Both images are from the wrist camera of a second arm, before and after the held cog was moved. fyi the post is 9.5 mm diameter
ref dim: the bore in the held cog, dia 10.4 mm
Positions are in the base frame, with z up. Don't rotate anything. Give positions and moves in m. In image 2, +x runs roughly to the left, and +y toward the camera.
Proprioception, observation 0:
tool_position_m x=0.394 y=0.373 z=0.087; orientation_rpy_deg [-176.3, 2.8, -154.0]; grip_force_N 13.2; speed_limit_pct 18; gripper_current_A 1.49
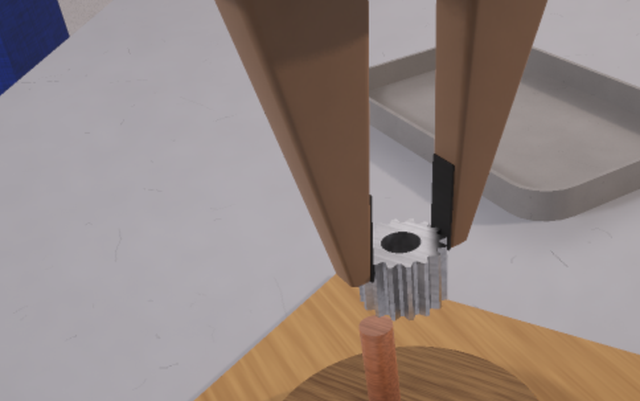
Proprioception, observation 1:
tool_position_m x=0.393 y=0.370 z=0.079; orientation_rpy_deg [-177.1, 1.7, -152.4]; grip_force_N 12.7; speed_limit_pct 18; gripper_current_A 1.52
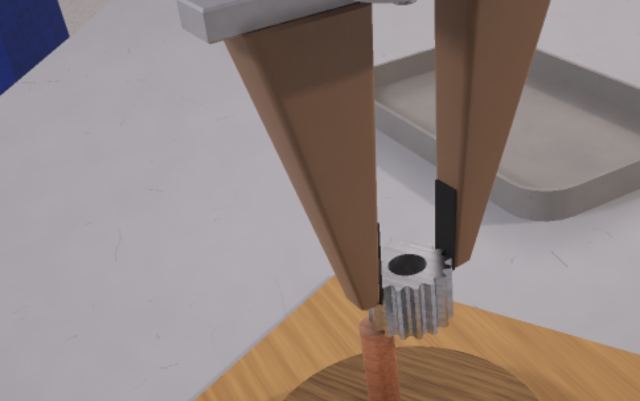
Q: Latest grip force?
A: 12.7 N
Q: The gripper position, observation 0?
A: x=0.394 y=0.373 z=0.087
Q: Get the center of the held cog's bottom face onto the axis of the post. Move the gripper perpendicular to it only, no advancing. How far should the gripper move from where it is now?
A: x=0.010 y=0.002 z=0.000
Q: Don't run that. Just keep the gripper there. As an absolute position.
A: x=0.393 y=0.370 z=0.079
